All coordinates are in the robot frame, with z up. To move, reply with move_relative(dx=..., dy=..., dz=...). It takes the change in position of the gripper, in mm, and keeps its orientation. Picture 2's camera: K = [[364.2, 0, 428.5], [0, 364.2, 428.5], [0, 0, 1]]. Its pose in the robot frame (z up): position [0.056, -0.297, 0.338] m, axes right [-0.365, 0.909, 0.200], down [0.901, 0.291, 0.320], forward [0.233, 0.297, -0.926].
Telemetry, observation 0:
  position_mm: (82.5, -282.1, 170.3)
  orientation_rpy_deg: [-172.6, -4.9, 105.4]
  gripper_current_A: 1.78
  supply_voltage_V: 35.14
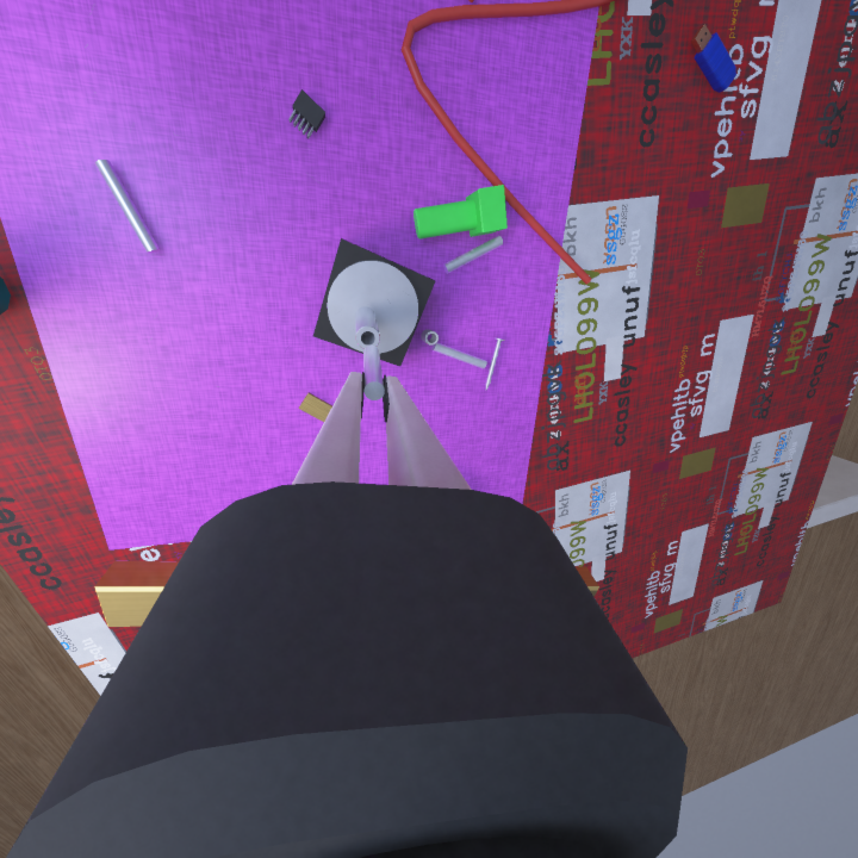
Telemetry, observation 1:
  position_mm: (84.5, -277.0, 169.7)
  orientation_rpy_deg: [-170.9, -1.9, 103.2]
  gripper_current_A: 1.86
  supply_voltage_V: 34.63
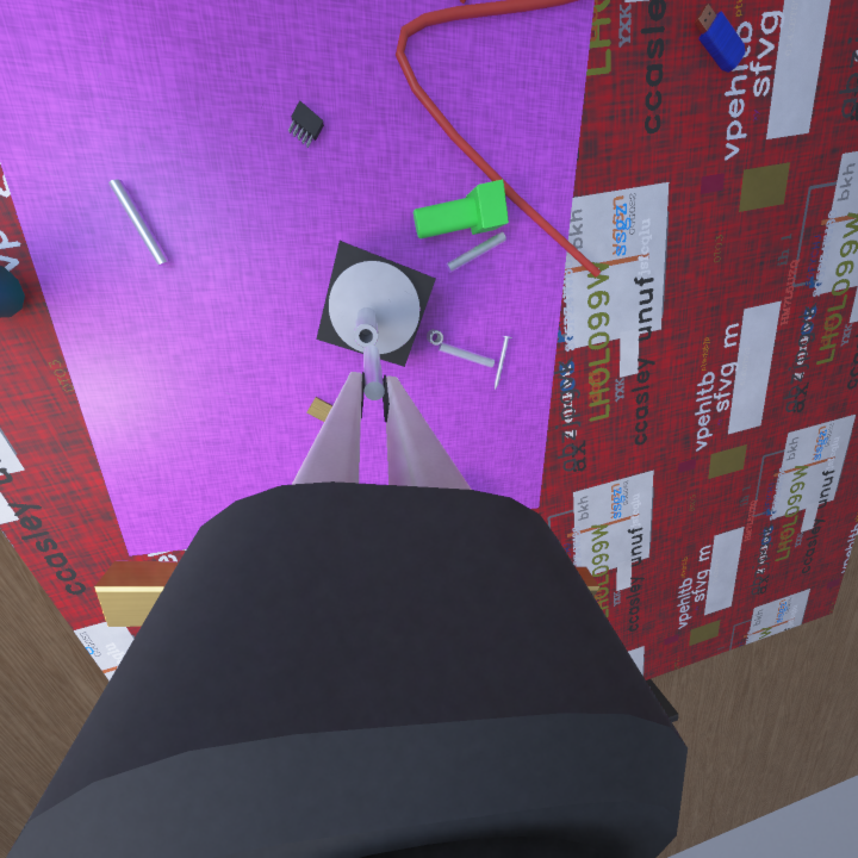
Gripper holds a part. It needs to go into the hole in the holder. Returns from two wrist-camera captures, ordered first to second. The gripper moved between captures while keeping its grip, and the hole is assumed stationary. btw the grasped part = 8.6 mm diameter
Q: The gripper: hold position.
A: move_relative(dx=0.0, dy=0.0, dz=0.0)

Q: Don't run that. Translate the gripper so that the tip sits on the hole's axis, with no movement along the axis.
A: move_relative(dx=-0.3, dy=-3.4, dz=0.1)
